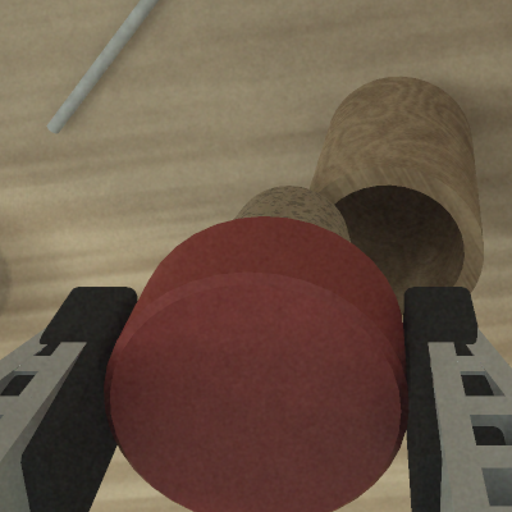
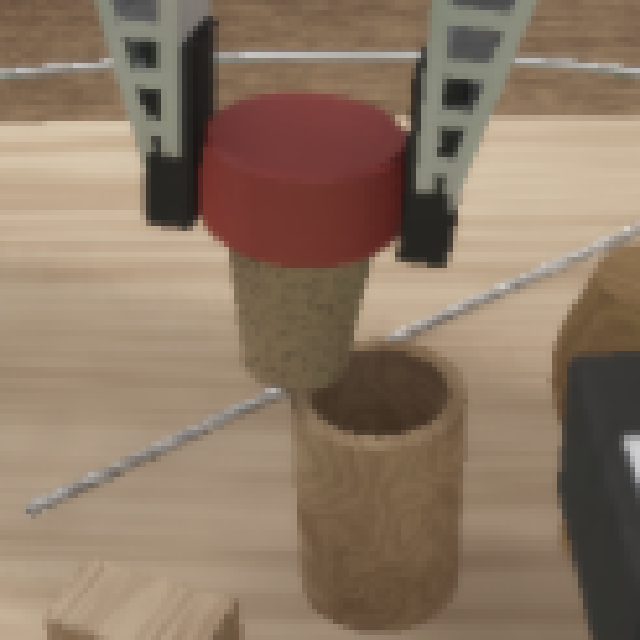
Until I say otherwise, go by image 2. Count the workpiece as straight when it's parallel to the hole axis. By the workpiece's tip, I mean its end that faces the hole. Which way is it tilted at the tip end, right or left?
left

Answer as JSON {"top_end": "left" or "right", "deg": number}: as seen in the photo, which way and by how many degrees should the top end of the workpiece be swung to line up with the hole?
{"top_end": "left", "deg": 5}

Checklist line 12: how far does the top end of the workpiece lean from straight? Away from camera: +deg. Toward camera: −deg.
3°

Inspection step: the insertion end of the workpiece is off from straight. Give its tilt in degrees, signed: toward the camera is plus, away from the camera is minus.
3°

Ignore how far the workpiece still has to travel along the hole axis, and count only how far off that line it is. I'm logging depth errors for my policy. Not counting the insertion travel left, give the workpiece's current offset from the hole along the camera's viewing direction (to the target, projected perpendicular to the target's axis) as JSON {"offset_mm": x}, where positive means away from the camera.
{"offset_mm": 6.7}

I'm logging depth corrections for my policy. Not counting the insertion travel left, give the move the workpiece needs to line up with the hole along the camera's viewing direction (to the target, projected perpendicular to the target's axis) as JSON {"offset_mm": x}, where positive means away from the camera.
{"offset_mm": -6.7}

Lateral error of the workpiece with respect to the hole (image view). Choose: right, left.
Left
